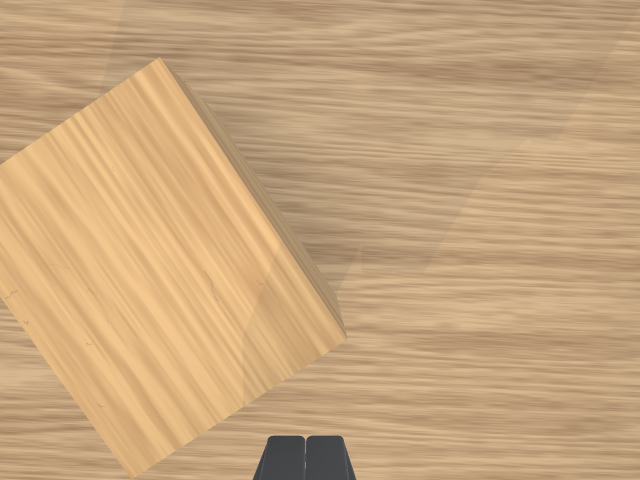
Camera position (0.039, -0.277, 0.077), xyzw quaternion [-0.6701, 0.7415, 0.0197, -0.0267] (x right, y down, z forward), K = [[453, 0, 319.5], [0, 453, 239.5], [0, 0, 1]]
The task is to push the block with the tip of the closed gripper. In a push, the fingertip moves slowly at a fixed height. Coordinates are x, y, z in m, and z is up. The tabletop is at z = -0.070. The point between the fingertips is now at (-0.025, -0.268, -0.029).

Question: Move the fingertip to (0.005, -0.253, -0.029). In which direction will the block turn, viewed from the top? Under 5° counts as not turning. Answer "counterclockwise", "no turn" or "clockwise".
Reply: no turn
